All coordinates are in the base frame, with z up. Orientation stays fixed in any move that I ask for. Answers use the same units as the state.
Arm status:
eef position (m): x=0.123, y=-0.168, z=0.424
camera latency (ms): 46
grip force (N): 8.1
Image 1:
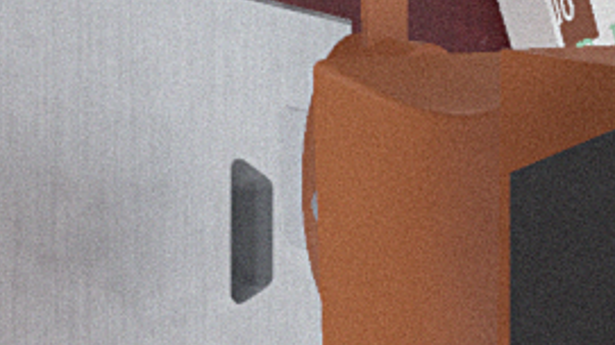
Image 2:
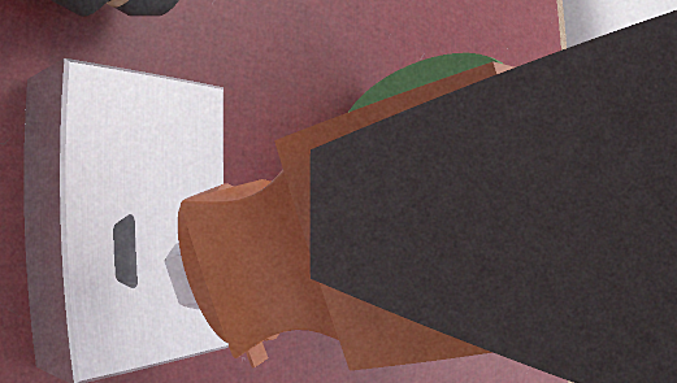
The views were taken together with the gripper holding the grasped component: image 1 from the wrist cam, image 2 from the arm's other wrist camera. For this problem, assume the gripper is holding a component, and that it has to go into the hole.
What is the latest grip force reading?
8.1 N
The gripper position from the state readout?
x=0.123, y=-0.168, z=0.424
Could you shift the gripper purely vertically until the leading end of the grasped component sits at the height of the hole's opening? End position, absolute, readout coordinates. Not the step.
x=0.123, y=-0.168, z=0.412
